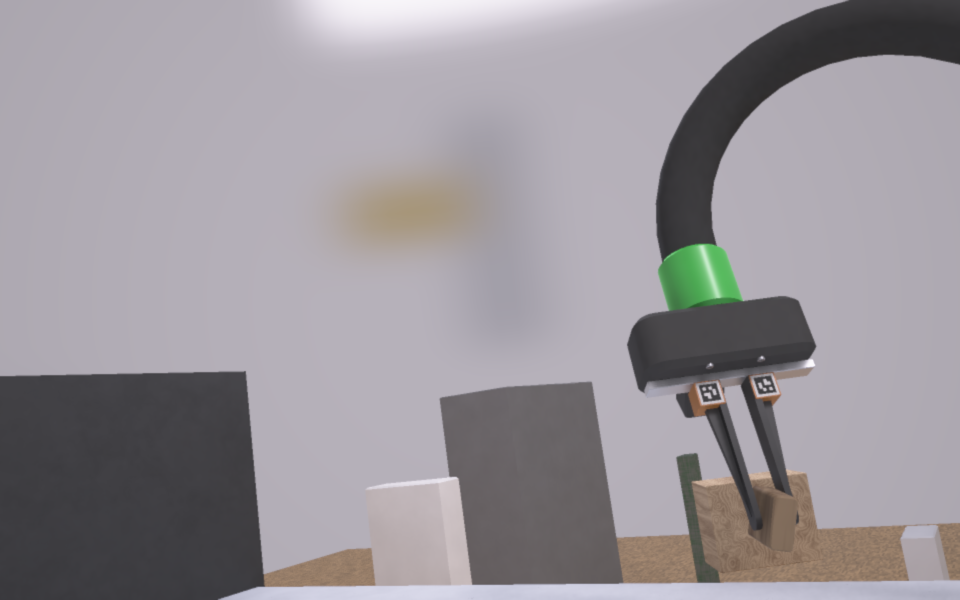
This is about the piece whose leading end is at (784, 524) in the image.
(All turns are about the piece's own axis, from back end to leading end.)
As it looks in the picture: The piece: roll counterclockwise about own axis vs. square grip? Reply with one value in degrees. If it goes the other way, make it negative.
-14.8
